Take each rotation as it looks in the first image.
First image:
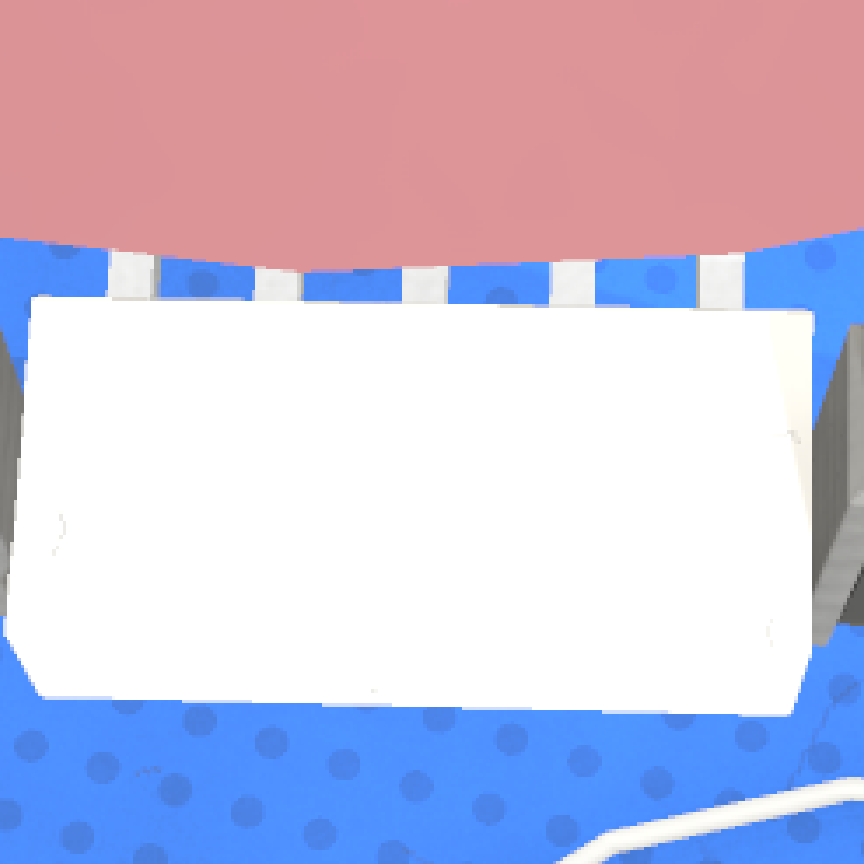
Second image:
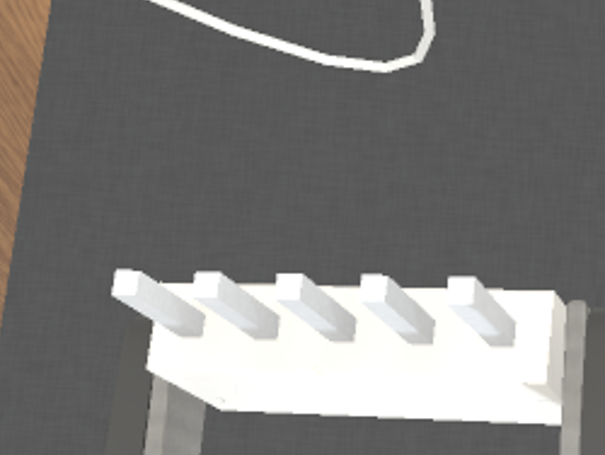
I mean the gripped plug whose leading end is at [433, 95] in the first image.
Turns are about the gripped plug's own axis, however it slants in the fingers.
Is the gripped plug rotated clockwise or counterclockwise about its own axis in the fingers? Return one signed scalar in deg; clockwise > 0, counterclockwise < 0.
-2
